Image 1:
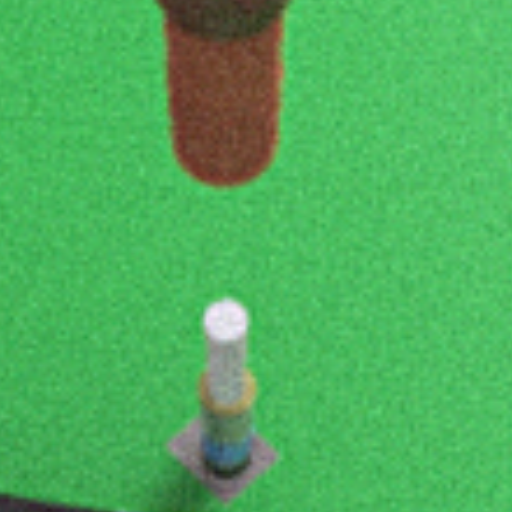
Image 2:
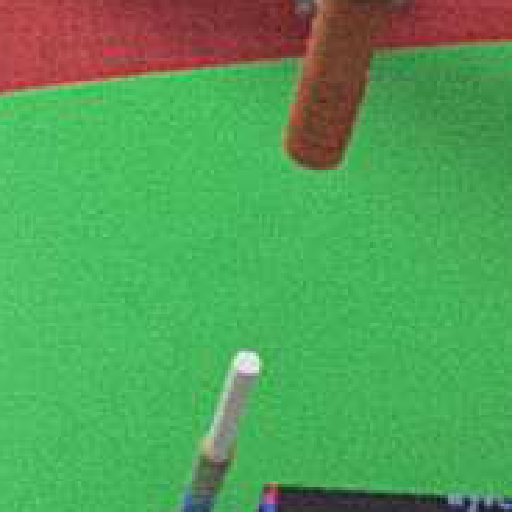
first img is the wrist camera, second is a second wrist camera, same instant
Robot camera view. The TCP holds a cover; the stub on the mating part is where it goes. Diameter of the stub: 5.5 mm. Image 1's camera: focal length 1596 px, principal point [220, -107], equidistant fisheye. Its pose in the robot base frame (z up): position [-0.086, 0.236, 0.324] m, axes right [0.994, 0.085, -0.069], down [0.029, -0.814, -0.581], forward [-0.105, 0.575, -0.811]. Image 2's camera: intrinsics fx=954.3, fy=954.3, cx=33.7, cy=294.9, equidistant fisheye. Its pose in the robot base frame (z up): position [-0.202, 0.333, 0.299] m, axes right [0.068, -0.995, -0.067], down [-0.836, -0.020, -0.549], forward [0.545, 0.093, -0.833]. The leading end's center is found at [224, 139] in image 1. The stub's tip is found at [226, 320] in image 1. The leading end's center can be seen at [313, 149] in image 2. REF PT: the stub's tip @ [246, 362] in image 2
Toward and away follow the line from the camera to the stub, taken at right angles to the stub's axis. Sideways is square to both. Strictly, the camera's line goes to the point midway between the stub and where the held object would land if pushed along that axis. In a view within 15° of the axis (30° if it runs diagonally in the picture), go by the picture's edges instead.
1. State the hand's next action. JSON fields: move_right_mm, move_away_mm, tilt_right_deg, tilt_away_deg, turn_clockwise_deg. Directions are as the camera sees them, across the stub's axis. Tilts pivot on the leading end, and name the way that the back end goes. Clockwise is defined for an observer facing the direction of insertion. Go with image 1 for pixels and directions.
{"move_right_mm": 0.0, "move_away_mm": 0.0, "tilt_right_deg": 0, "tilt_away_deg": 0, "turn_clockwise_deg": 0}
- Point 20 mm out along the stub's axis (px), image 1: [225, 273]
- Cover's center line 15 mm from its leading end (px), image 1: [224, 72]
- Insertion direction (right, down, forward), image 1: [0.01, 0.53, 0.85]
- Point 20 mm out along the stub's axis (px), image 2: [265, 304]
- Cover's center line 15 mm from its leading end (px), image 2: [333, 76]
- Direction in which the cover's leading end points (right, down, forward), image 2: [0.00, 0.60, 0.80]
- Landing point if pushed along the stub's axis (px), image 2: [246, 362]
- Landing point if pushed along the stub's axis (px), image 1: [226, 320]
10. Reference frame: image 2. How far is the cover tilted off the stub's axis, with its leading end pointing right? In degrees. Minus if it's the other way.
0
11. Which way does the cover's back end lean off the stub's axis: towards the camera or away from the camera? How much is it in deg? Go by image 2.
0°
